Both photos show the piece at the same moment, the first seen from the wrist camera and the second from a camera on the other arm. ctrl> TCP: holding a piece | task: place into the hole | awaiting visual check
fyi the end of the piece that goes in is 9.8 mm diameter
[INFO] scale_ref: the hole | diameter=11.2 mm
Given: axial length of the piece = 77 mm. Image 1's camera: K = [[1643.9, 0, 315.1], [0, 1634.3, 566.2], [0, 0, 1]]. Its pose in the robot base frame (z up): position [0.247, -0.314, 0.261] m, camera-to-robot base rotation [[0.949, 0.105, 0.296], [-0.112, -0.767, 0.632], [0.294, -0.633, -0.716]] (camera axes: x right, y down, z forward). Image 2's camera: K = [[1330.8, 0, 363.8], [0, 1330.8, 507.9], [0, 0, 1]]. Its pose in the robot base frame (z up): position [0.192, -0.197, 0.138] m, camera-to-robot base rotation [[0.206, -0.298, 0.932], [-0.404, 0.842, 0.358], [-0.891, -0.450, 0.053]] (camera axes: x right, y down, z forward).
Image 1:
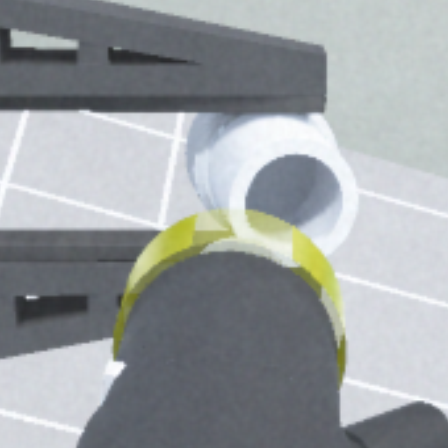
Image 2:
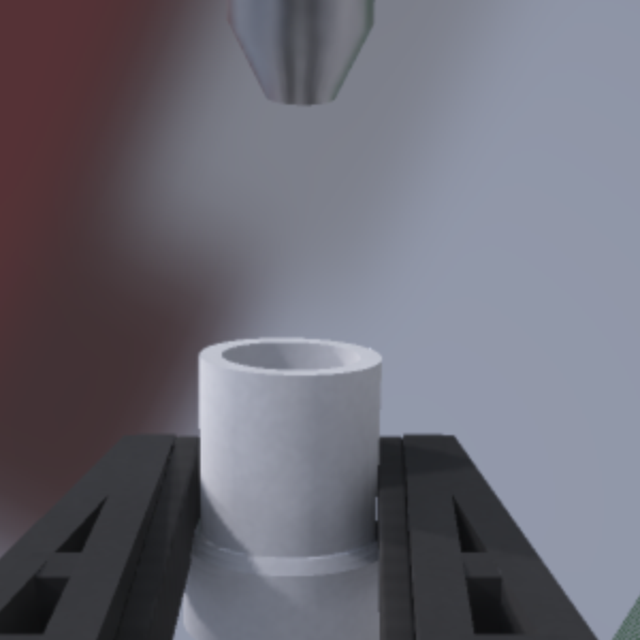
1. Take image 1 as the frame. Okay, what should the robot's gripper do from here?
Tilt the piece's tail end 12.0 degrees to the right, pivoting on its tip. Shift the piece 9.9 mm to the right and 0.6 mm toward the top of the picture. Then slide it straight in.
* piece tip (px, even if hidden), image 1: (238, 270)
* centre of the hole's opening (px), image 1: (294, 203)
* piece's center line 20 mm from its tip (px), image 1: (231, 339)
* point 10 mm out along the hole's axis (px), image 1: (313, 229)
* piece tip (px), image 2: (300, 96)
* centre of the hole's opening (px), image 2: (291, 355)
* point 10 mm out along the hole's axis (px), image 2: (293, 229)
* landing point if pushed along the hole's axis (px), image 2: (295, 382)
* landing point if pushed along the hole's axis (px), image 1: (206, 214)

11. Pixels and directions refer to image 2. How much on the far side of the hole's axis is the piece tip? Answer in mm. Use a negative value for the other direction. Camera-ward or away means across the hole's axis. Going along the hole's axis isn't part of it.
-9.9
